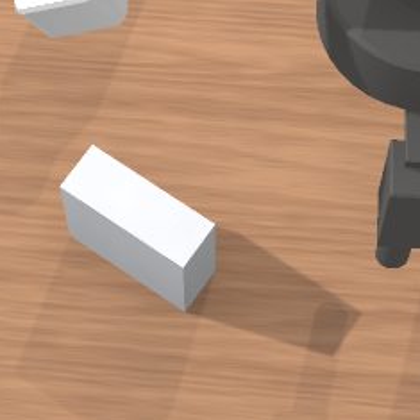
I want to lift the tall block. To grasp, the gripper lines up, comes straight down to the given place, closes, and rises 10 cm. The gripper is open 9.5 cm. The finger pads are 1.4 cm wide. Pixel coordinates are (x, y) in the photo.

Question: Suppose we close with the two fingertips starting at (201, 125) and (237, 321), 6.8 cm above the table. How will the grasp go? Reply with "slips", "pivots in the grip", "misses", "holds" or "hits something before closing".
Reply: misses
